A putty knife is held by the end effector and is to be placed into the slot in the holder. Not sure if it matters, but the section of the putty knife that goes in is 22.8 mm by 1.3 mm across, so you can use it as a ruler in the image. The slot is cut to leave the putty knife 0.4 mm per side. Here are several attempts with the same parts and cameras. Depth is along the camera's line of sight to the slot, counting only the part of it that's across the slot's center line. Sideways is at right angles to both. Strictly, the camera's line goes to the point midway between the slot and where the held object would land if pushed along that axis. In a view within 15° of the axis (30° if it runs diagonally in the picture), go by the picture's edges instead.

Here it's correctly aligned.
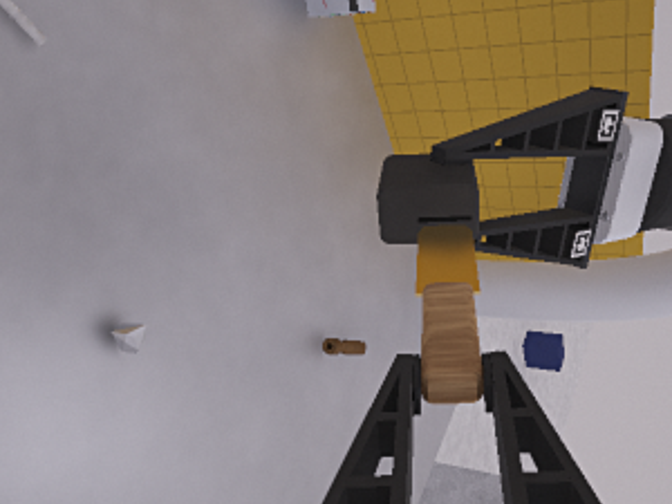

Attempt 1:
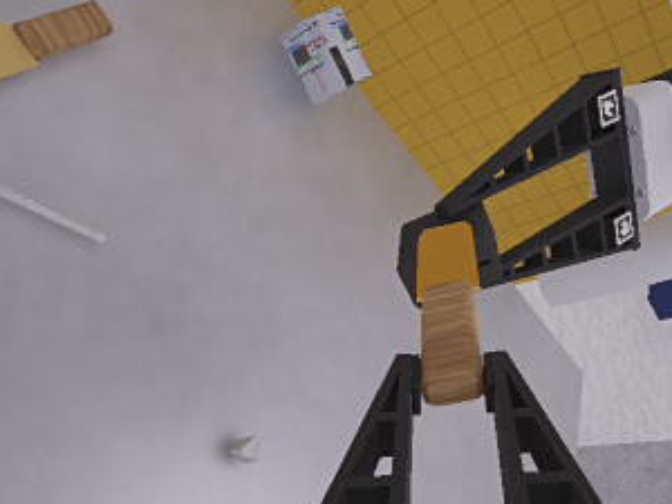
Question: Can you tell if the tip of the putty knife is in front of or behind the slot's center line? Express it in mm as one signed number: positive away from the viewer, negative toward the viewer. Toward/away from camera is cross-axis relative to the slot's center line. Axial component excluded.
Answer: -23.1

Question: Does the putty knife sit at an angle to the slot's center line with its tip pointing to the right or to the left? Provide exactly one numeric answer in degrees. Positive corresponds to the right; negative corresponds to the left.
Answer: 0

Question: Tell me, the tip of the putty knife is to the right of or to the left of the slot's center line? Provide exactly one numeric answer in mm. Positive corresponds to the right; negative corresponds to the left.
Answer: -7.7

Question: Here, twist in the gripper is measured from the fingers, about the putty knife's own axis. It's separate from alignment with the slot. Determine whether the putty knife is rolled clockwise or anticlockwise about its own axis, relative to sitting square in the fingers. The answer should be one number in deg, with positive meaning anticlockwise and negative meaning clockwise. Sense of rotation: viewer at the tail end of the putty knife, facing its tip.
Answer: 11

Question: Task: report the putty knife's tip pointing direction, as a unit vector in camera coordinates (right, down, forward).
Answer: [0.01, -0.59, 0.81]

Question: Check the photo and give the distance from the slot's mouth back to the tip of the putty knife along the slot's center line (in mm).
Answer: 2.3 mm

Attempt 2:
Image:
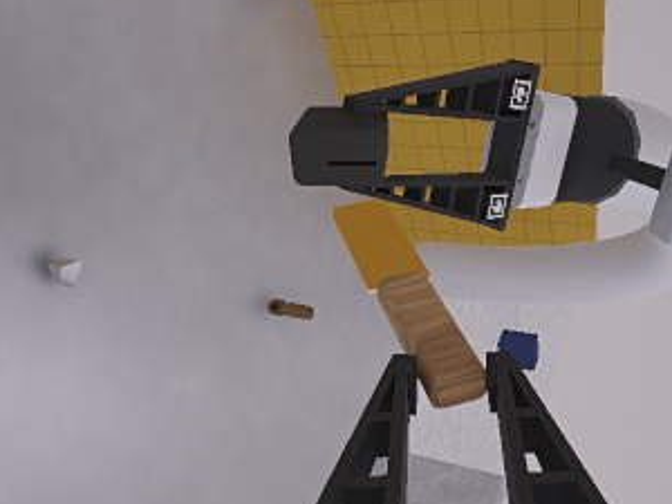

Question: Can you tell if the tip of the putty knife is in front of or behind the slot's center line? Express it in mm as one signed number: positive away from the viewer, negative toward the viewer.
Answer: -2.6

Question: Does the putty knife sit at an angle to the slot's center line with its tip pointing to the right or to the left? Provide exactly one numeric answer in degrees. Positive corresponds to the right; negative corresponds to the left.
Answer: -21

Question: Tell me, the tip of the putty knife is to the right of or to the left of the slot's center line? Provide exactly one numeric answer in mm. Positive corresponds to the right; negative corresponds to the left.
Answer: 6.8

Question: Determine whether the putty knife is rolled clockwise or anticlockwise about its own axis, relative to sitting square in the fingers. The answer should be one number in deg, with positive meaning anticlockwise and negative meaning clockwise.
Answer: -1

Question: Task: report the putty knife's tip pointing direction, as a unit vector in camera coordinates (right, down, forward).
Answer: [-0.33, -0.65, 0.69]

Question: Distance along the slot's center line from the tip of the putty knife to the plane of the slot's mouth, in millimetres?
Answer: Unclear at this size: roughly 37 to 70 mm. A closer look would settle it.

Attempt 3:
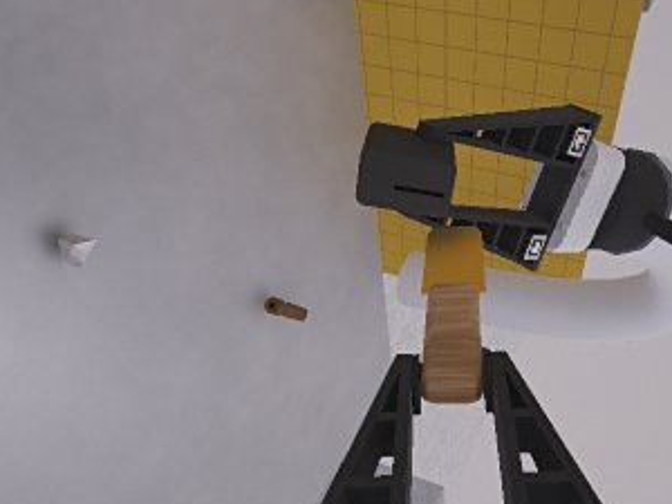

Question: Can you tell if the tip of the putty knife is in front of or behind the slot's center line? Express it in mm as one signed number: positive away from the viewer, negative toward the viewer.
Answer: 6.4

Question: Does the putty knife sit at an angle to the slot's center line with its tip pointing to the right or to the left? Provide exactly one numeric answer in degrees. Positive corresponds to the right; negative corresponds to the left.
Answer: 2

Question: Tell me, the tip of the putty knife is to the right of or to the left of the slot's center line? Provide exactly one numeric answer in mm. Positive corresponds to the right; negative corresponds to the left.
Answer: 15.3

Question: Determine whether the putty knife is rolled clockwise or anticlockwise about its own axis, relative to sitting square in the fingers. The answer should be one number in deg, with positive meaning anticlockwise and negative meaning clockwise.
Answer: 0

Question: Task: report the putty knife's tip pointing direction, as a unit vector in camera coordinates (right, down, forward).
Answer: [0.05, -0.58, 0.81]

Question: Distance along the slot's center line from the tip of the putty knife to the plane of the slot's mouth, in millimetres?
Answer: Unclear at this size: roughly 12 to 42 mm. A closer look would settle it.

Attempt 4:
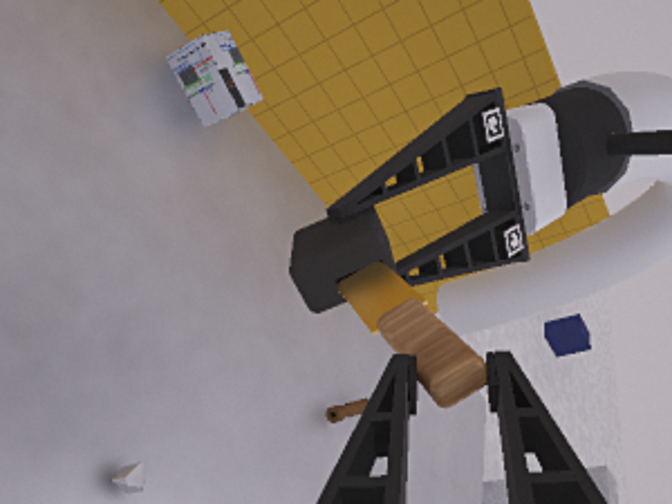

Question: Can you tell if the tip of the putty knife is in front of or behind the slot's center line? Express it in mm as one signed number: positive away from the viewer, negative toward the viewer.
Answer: -3.2

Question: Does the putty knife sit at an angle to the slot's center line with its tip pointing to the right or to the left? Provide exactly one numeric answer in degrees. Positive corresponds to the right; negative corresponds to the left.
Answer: -13

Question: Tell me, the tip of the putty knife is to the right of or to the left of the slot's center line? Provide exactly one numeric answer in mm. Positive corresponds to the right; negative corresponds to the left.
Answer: -1.0

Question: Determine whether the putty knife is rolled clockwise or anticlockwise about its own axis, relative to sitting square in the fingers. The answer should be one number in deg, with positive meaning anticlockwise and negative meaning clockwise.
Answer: 22

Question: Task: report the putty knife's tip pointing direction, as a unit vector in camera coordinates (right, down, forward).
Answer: [-0.34, -0.41, 0.85]

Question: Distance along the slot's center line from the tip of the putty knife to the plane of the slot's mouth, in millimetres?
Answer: Unclear at this size: roughly 0 to 22 mm. A closer look would settle it.

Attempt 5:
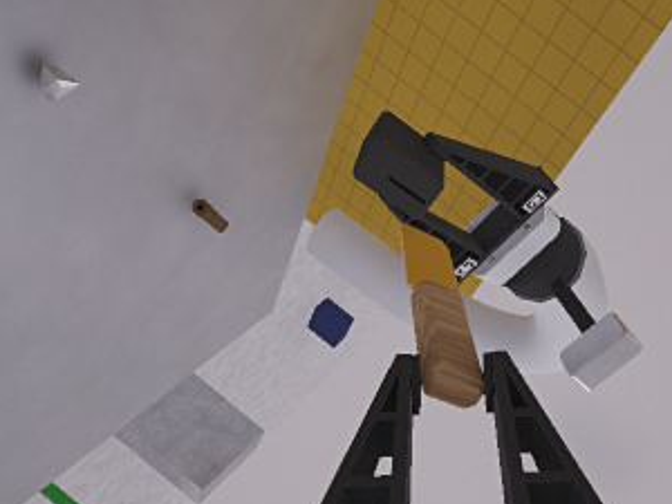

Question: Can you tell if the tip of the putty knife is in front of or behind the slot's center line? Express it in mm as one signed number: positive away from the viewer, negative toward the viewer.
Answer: -9.8

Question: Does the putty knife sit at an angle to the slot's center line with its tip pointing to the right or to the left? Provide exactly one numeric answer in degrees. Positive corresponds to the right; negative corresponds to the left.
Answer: -6

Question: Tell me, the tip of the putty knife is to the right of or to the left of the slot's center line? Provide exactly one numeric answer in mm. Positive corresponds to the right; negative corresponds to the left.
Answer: 9.8

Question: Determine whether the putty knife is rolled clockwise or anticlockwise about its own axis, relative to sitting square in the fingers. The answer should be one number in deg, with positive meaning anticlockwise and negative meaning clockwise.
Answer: -30

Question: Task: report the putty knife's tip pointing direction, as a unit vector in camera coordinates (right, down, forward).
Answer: [-0.08, -0.57, 0.82]

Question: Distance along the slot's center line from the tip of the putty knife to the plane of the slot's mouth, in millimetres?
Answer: Unclear at this size: roughly 50 to 85 mm. A closer look would settle it.

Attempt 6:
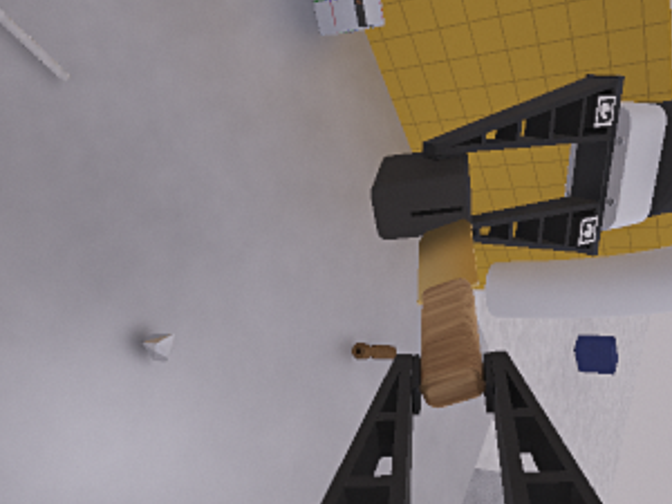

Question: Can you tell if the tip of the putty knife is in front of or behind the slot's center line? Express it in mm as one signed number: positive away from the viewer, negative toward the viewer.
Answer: -0.5

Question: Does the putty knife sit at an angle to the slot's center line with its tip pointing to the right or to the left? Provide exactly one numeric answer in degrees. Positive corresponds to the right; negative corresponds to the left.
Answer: -3

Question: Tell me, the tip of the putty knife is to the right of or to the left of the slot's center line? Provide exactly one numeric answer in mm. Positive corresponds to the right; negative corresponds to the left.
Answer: 4.0

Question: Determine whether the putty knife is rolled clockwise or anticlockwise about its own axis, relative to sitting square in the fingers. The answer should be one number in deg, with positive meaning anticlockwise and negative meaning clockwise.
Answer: 18

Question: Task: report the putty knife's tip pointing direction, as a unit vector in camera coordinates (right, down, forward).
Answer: [0.01, -0.59, 0.81]

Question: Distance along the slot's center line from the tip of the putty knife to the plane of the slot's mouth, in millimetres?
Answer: Unclear at this size: roughly 2 to 32 mm. A closer look would settle it.

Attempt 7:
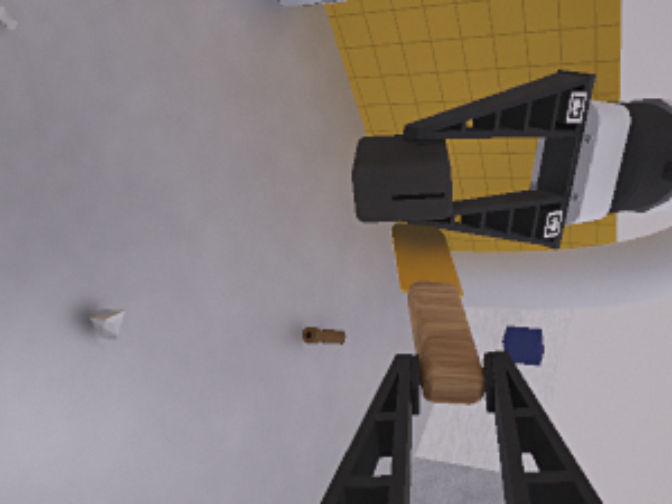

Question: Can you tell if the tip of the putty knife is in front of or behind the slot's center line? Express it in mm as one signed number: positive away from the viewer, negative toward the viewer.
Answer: 5.1

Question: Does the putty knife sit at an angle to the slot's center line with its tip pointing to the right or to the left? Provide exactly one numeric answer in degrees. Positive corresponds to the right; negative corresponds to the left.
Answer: -4

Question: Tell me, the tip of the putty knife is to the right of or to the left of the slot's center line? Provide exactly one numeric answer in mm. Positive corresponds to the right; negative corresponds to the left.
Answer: -1.7

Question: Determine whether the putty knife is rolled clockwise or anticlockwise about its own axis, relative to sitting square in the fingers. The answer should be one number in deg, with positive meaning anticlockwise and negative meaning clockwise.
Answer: -12

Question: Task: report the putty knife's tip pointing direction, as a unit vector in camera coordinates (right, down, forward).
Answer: [-0.11, -0.59, 0.80]

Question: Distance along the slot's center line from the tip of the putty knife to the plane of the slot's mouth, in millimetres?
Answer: Unclear at this size: roughly 5 to 35 mm. A closer look would settle it.
